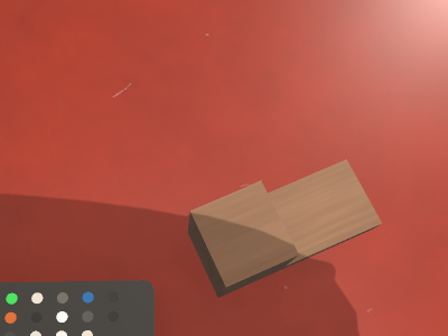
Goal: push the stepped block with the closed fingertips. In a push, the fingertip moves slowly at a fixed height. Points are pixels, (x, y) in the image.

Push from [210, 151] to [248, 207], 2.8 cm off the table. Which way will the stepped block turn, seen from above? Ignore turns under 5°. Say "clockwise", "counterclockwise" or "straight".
straight
